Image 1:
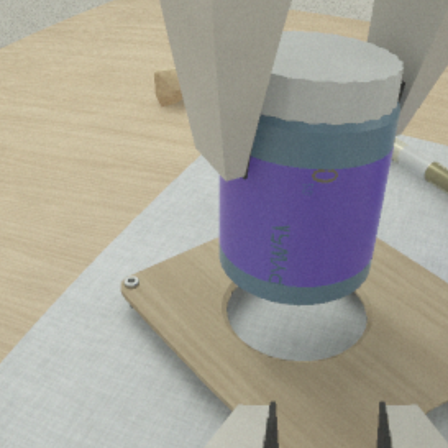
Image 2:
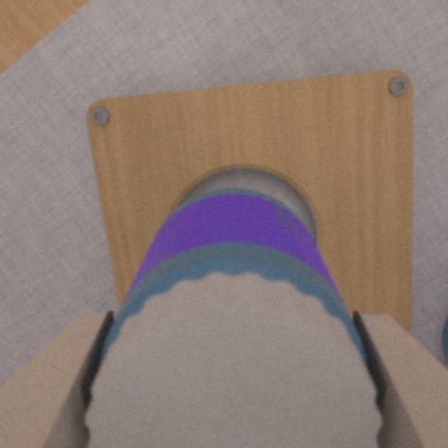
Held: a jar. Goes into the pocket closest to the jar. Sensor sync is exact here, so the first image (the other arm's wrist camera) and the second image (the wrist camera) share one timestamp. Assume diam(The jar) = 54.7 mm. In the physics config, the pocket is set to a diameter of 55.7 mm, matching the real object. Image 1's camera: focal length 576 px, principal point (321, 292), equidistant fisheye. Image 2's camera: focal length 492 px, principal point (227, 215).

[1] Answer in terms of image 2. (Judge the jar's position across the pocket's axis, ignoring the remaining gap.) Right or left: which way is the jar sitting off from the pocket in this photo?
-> left
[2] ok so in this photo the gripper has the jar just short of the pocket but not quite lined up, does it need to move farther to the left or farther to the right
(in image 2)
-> farther to the right
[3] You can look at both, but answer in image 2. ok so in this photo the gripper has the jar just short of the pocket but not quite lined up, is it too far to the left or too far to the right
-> too far to the left
